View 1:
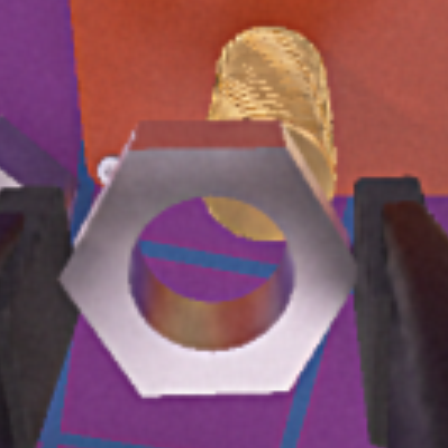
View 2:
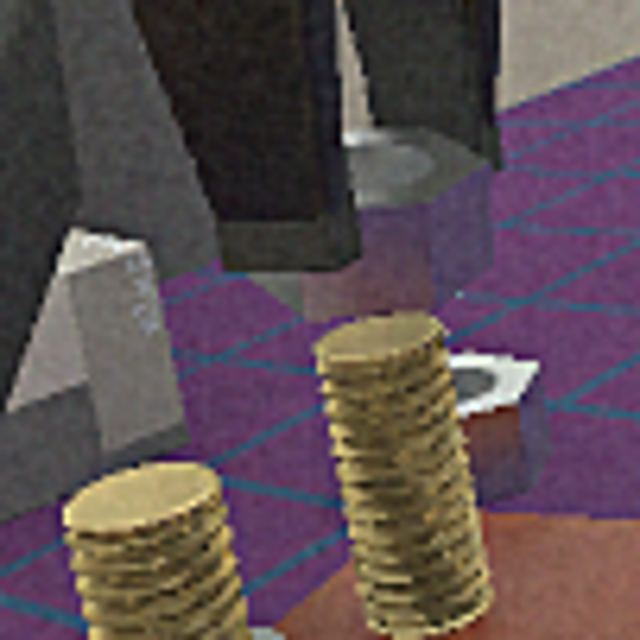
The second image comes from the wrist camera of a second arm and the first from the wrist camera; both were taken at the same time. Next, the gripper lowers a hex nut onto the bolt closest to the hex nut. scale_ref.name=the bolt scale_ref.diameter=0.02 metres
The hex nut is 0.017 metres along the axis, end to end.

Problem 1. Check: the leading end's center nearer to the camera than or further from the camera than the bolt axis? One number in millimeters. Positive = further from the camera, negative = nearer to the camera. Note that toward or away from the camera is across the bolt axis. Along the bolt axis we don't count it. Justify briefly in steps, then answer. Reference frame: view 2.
View 2: leading end at (371, 272), bolt at (378, 334)
View 1: leading end at (213, 233), bolt at (267, 183)
Let g be the gap along the axis, d the offset away from view 2's camera, and s the offset to the right in view 2
s ≈ 0.8 mm
In view 2 it looks 9.3 mm out along the axis: 0.96 g + 0.29 d = 9.3
In view 1 it looks -7.2 mm across the axis (right is positive): -0.79 d - 0.61 s = -7.2
Solving: g = 7.1 mm, d = 8.5 mm
Answer: 8.5

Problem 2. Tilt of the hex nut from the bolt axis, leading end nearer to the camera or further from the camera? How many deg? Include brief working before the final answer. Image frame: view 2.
If it were straight, the hex nut would be seen about 75° from end-on
It's seen about 66° from end-on
Its back end leans 75 - 66 = 9° nearer to the camera, so its leading end points further from the camera
Answer: 9° further

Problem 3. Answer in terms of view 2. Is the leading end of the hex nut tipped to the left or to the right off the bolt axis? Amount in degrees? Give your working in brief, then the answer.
Leading end at (371, 272)
10 mm back along its center line: (367, 210)
If it were straight, that would be at (360, 208)
The difference has a component of 7.5 px to the right
At about 6.71 px/mm, that's 7.5 / 6.71 = 1.1 mm
Its back end leans asin(1.1 / 10) = 6° that way, so its leading end points to the left
Answer: 6° left
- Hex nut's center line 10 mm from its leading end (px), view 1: (212, 257)
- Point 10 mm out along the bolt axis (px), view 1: (266, 215)
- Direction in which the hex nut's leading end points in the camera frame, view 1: [-0.07, -0.33, 0.94]
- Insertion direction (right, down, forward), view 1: [-0.01, -0.49, 0.87]
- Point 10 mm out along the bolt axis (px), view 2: (365, 269)
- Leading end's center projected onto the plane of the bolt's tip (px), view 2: (380, 316)
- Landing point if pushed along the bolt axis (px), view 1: (216, 210)
